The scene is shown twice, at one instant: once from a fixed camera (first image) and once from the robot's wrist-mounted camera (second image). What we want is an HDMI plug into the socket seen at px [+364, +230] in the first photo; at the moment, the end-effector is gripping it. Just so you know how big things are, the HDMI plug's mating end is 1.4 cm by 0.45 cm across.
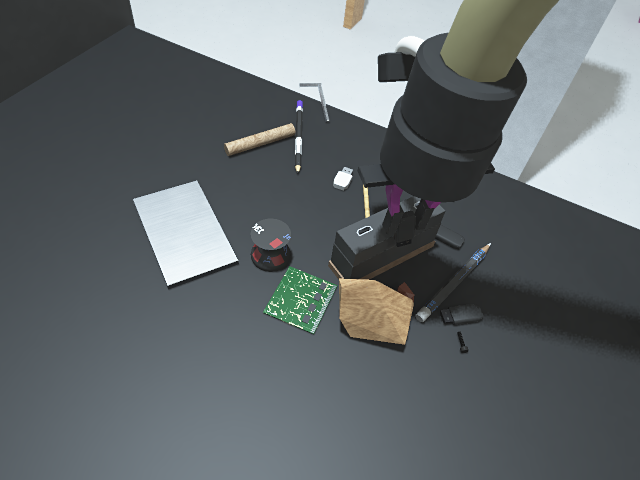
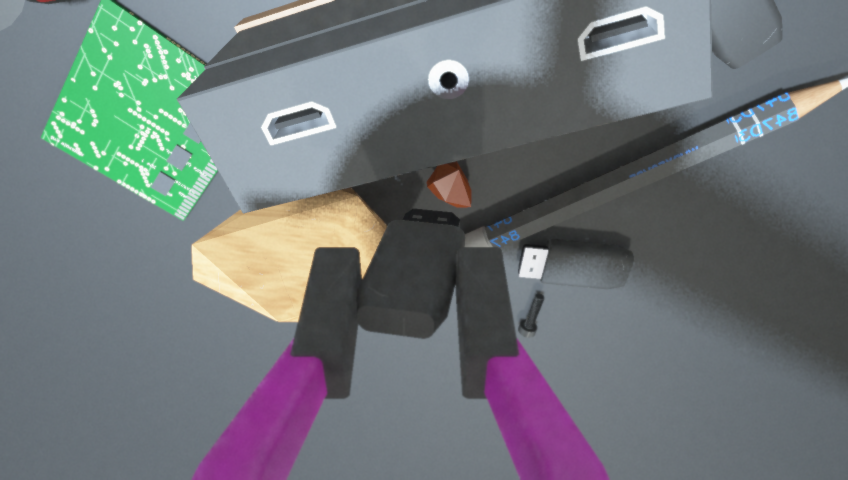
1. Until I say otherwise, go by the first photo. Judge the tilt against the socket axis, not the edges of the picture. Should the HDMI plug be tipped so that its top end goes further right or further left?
right

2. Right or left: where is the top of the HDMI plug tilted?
left

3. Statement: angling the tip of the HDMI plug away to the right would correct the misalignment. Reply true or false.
false

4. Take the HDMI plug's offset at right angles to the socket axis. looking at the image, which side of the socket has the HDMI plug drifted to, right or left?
right

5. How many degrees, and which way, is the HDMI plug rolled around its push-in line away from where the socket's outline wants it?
17.1° clockwise.

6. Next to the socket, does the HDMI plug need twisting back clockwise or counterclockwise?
counterclockwise

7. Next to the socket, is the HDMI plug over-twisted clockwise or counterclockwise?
clockwise

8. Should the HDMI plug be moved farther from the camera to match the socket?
Yes

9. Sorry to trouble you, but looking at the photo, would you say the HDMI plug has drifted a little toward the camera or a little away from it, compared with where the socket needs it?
toward
